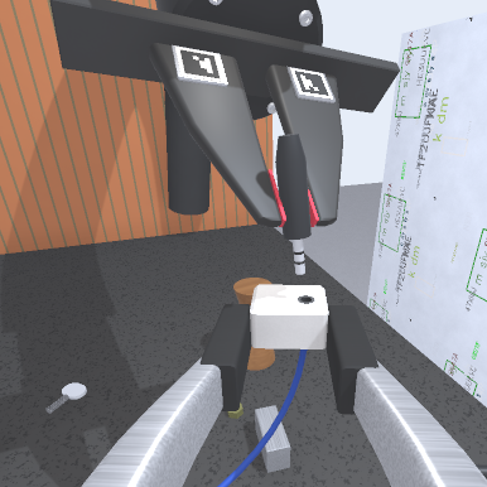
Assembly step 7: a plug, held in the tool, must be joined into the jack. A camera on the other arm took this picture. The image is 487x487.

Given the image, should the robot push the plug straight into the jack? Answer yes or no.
No. Tilt the plug's rear end 6 degrees right, pivoting on its lower end. Shift the plug 2.2 mm right. Then guide it straight in.
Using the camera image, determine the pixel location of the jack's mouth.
(306, 299)
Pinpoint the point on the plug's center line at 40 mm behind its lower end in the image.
(289, 152)
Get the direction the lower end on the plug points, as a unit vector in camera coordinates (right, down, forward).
[0.11, 0.89, 0.44]
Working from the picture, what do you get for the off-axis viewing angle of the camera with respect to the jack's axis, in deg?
61 degrees
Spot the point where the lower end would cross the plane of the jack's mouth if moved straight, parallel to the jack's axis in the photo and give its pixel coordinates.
(299, 299)
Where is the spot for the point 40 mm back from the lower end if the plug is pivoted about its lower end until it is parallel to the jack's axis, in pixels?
(303, 151)
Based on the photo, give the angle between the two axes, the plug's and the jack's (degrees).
6 degrees
